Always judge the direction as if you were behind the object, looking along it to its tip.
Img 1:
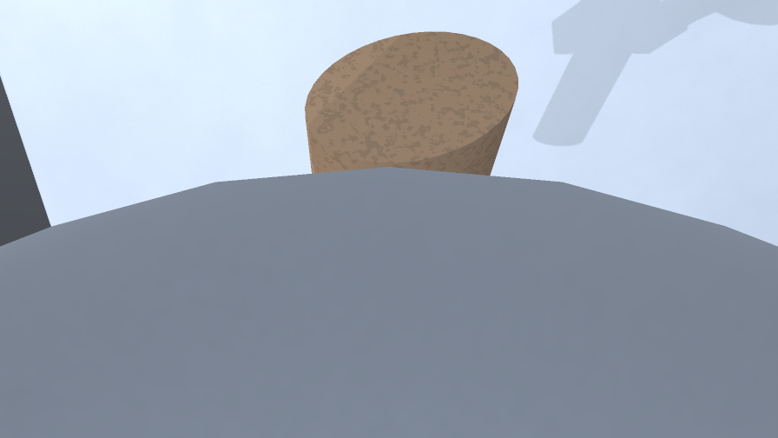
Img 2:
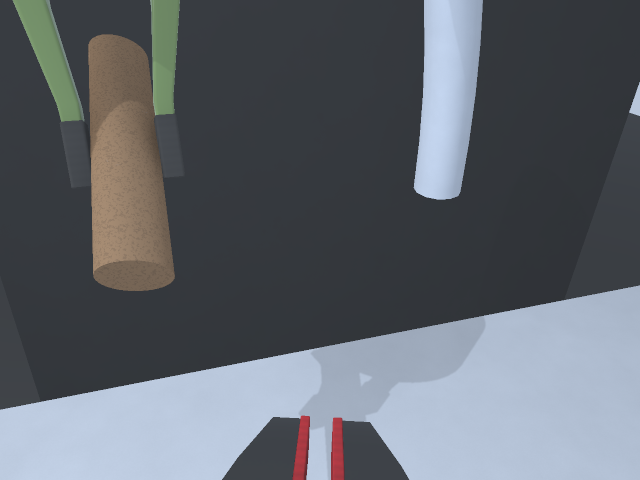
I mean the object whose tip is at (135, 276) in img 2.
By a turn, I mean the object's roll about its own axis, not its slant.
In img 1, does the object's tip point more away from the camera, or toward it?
Away
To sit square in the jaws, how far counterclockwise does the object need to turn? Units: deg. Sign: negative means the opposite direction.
-27
